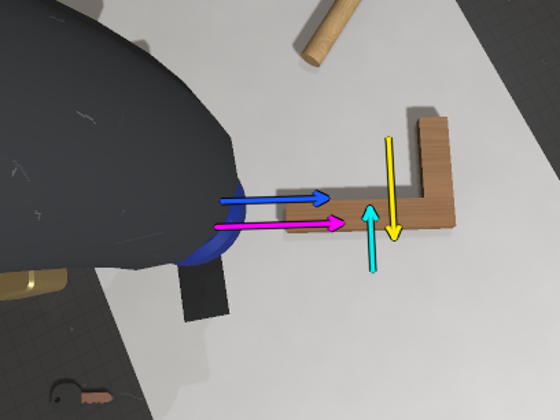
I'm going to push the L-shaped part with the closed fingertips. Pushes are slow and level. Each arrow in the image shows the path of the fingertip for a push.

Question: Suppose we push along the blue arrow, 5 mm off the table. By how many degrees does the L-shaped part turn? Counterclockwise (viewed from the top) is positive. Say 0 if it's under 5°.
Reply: 0

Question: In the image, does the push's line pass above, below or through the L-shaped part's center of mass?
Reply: Through it

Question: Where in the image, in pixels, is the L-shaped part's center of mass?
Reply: (391, 196)

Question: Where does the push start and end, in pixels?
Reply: From (222, 201) to (326, 198)
